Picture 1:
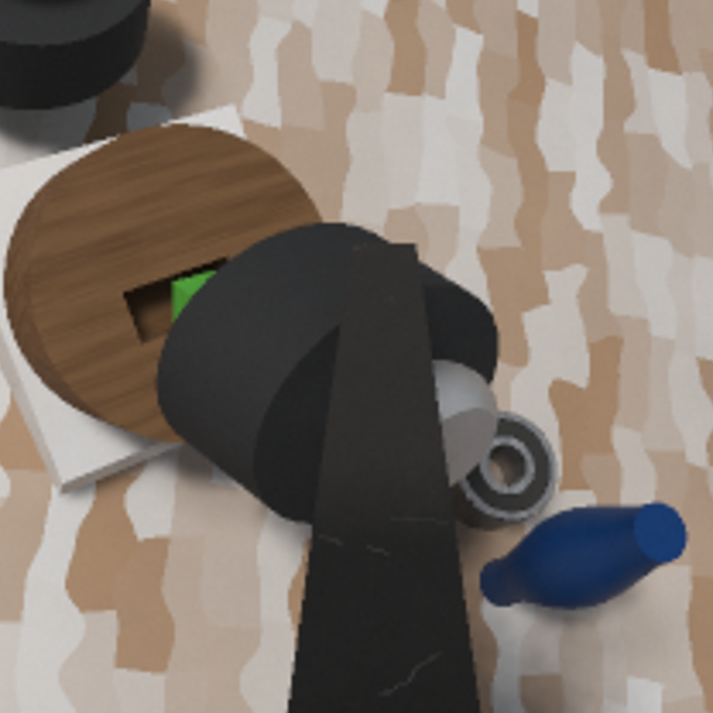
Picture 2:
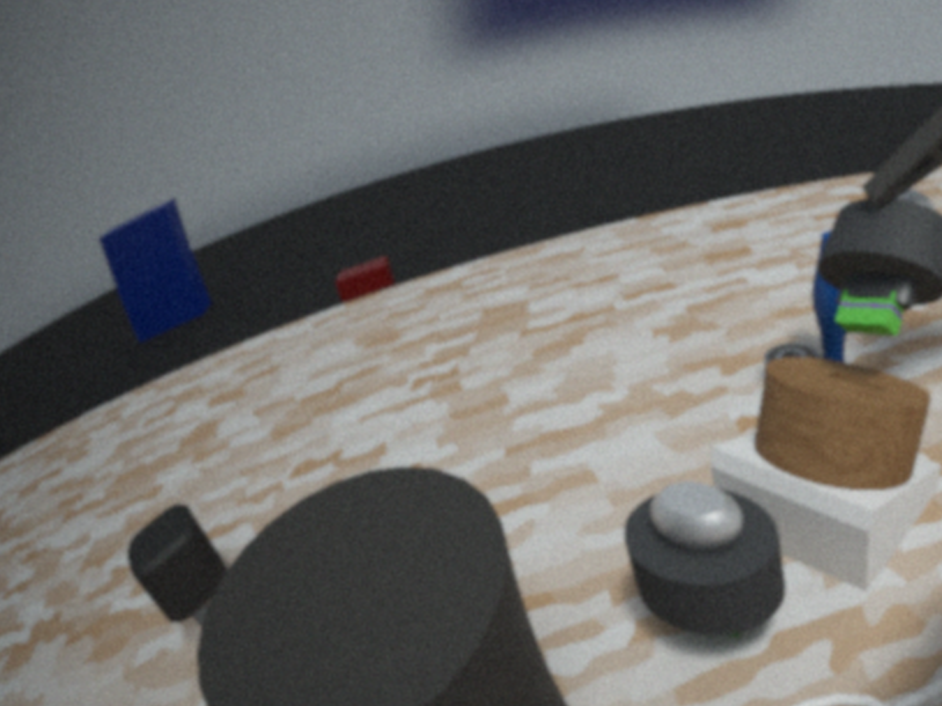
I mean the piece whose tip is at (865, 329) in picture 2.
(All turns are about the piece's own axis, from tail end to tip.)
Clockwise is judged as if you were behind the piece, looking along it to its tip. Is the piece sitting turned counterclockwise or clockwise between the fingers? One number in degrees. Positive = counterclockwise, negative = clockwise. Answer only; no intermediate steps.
-8.1
